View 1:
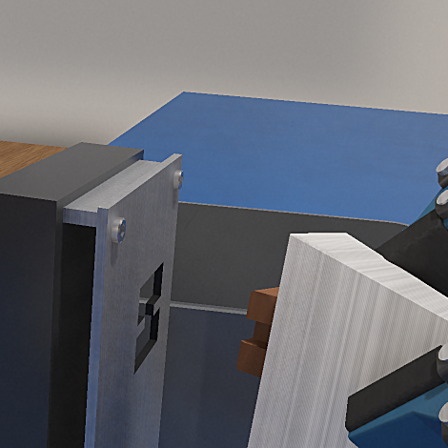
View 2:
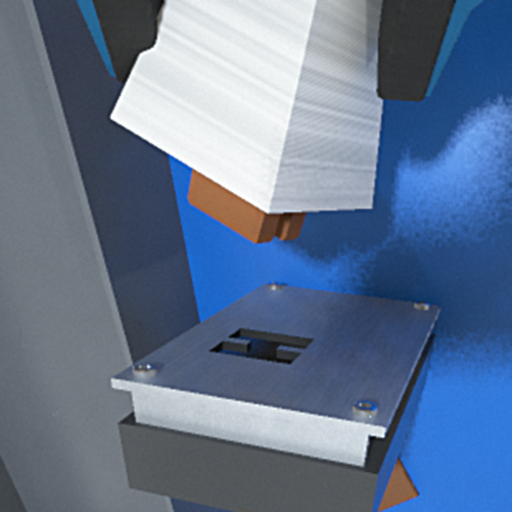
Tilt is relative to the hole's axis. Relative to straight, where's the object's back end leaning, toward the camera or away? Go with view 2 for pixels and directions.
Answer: It's leaning toward the camera.

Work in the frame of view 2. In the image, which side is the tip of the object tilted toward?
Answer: Left

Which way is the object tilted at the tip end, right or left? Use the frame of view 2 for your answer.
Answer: Left

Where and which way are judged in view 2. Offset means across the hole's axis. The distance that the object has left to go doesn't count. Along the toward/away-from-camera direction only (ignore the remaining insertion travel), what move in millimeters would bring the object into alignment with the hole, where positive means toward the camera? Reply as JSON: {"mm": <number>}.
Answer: {"mm": 1}

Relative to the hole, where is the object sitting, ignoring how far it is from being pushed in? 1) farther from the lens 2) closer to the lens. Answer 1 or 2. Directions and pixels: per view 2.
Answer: 1

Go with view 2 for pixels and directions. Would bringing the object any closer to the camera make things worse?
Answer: No

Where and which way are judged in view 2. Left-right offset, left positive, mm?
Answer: 5 mm

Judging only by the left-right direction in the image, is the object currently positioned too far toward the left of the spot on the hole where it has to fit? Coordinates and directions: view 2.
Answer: Yes
